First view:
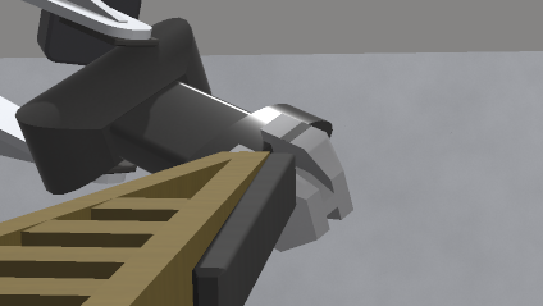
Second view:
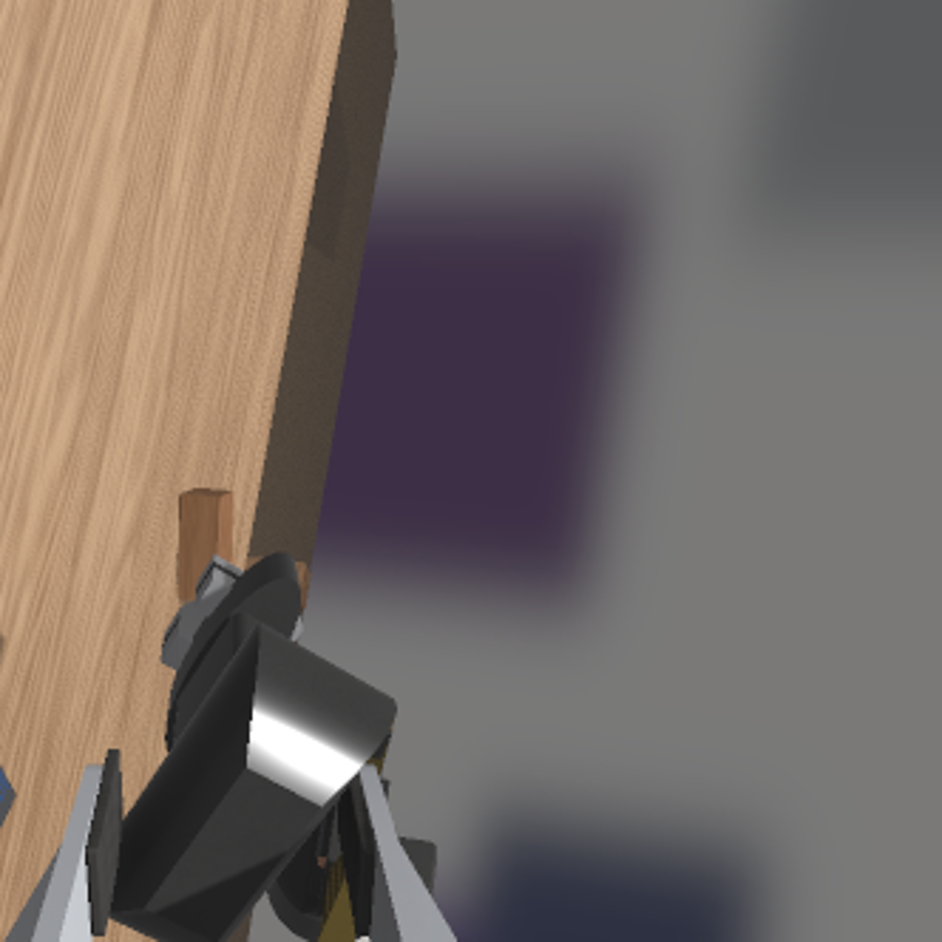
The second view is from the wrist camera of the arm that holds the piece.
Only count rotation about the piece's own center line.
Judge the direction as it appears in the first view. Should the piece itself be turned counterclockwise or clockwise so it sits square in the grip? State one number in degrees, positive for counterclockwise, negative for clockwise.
-31.5

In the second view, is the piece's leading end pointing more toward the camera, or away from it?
away

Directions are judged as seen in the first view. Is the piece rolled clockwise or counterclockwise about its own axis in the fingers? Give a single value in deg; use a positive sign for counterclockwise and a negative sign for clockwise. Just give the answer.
31.5

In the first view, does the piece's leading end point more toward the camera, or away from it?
toward

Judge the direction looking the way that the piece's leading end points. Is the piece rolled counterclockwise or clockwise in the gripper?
clockwise
